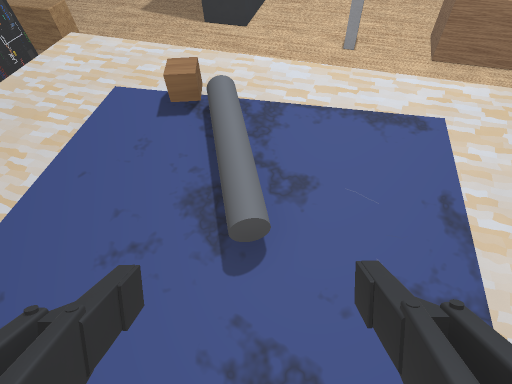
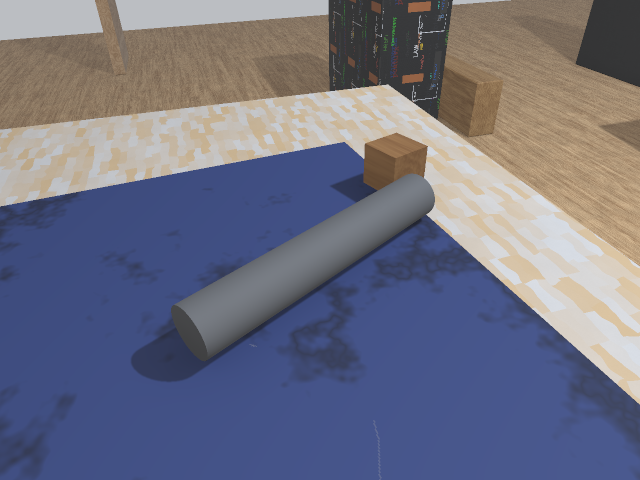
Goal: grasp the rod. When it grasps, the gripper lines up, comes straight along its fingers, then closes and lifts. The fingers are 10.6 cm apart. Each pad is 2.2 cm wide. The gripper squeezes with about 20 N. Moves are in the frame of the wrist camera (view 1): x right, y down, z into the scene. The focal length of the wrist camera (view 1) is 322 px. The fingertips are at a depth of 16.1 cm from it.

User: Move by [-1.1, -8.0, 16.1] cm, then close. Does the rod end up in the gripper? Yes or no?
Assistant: Yes

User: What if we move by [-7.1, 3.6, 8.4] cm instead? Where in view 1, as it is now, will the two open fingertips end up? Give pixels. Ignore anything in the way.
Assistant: [88, 300] and [226, 298]

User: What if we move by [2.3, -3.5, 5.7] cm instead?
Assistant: [205, 210] and [362, 207]

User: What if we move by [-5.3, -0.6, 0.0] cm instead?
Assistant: [37, 272] and [247, 269]

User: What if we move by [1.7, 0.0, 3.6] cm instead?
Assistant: [190, 268] and [363, 265]

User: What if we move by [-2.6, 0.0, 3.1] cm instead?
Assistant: [117, 270] and [294, 267]

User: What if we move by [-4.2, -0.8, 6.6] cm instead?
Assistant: [115, 247] and [265, 244]

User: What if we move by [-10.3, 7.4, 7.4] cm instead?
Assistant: [37, 356] and [180, 355]

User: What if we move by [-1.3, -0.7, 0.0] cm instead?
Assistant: [116, 271] and [327, 267]
